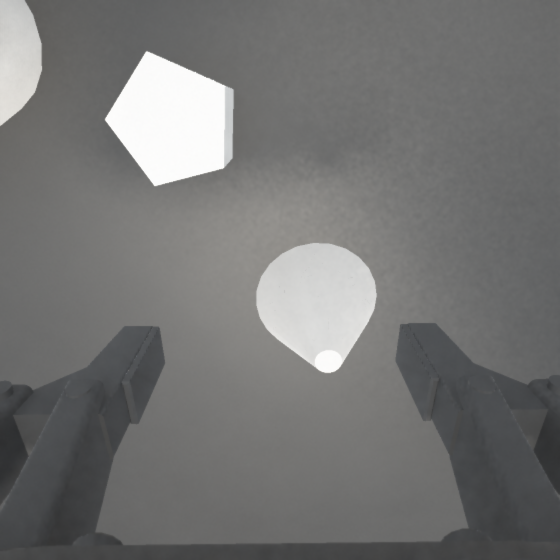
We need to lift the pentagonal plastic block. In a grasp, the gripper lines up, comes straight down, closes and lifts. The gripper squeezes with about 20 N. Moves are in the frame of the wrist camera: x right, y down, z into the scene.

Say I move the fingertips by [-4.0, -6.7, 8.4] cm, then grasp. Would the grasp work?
No.
